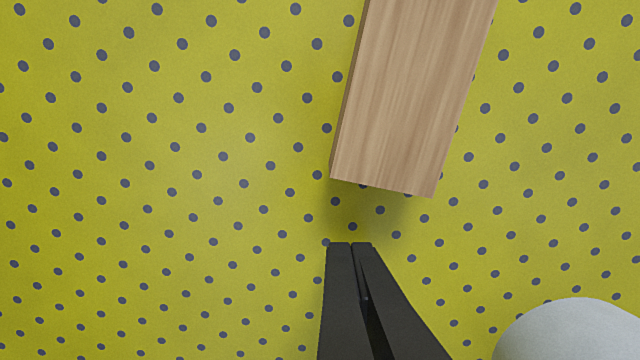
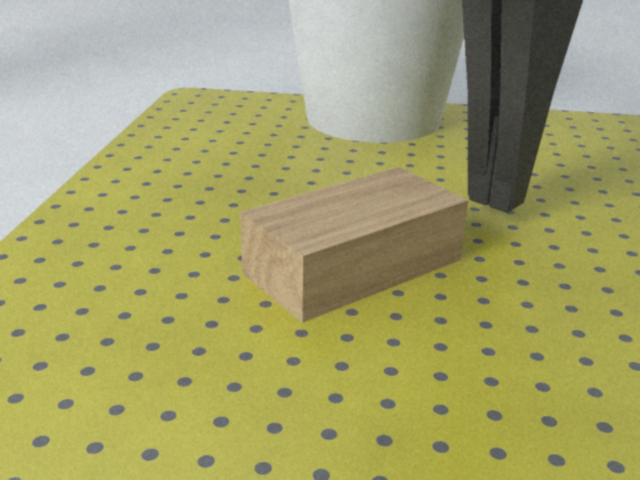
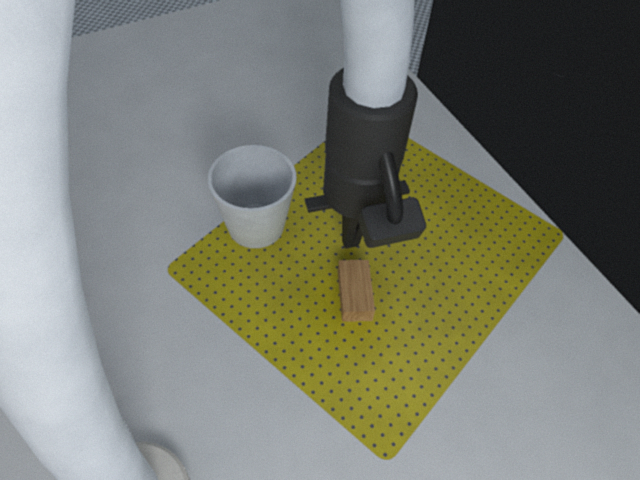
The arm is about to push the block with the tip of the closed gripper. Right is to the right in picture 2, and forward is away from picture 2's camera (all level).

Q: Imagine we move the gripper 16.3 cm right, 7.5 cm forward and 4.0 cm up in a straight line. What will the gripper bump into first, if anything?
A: Nothing
